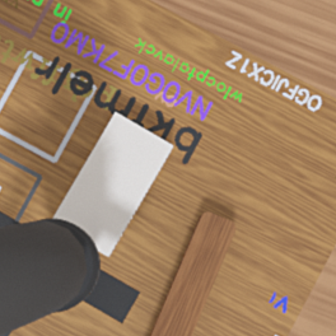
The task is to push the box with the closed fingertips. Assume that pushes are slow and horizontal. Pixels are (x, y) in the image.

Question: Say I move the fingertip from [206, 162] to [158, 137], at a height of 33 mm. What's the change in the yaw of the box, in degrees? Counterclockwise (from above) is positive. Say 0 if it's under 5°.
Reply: 16
